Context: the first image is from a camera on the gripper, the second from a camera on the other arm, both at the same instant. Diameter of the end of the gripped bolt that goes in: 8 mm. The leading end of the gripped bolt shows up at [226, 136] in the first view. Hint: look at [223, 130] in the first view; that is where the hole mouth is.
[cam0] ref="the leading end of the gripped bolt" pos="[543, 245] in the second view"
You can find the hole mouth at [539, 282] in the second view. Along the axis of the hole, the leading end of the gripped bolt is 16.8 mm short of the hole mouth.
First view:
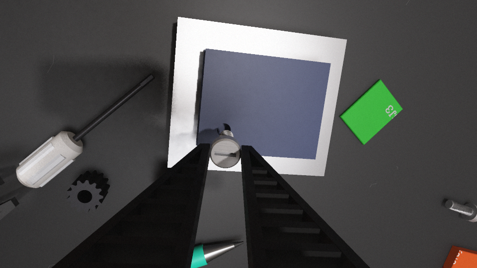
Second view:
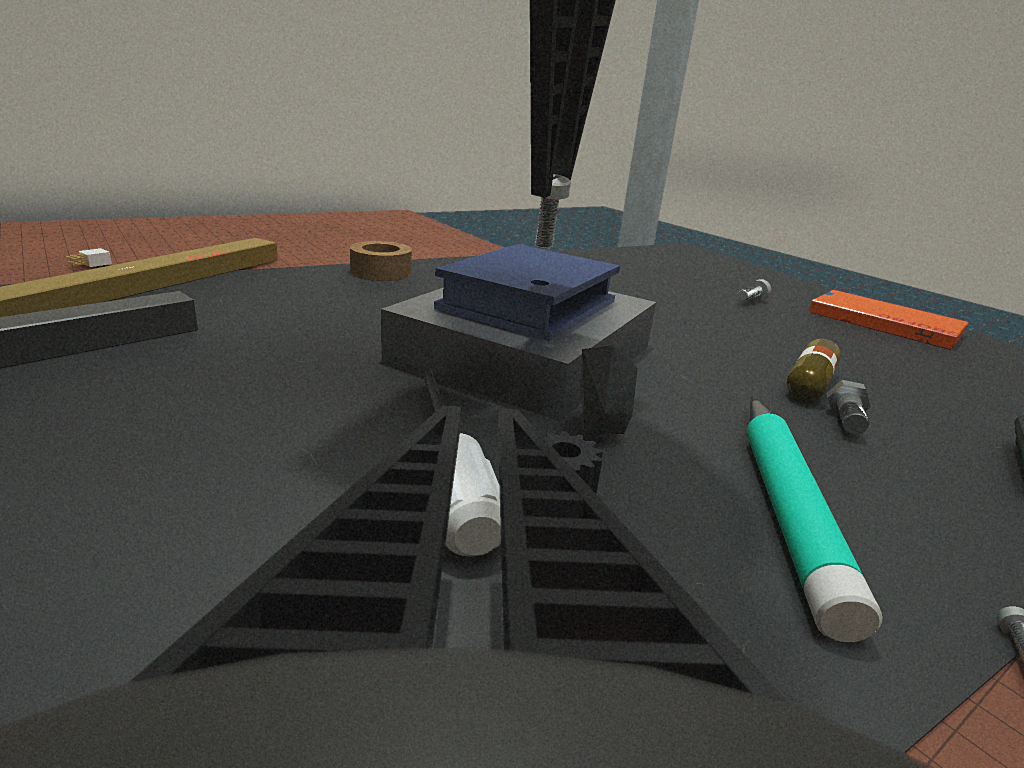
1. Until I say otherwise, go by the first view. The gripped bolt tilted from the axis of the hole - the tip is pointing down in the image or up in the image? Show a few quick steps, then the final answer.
Tip at [226, 136]
20 mm back along its center line: [225, 148]
If it were straight, that would be at [231, 145]
The difference has a component of 2.9 px down in the image
At about 1.93 px/mm, that's 2.9 / 1.93 = 1.5 mm
Its tail end leans asin(1.5 / 20) = 4° that way, so its tip points up in the image
So: up
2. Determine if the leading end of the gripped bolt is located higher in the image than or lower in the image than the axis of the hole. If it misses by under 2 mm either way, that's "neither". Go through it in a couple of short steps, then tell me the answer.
Tip at [226, 136], hole at [223, 130]
Gap along the axis ≈ 16.8 mm
Pushed straight in, it lands at [223, 130]
Its miss has a component of 0.3 px down in the image
Scale that way ≈ 1.6 px/mm
Offset = 0.3 / 1.6 = 0.2 mm
So: neither
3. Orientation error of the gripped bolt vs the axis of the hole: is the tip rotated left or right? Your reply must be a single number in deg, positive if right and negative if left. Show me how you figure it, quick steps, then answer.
Tip at [226, 136]
20 mm back along its center line: [225, 148]
If it were straight, that would be at [231, 145]
The difference has a component of 5.3 px left
At about 1.98 px/mm, that's 5.3 / 1.98 = 2.7 mm
Its tail end leans asin(2.7 / 20) = 8° that way, so its tip points right
So: +8
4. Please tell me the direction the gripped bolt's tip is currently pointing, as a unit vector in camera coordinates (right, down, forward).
[-0.02, -0.29, 0.96]
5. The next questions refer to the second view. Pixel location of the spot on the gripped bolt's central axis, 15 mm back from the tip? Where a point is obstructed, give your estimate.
[548, 211]
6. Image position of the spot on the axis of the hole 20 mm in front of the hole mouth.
[544, 238]
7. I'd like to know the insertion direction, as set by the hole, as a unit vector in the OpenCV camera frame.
[-0.08, 0.90, 0.43]
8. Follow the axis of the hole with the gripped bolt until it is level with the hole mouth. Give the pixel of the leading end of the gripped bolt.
[539, 283]
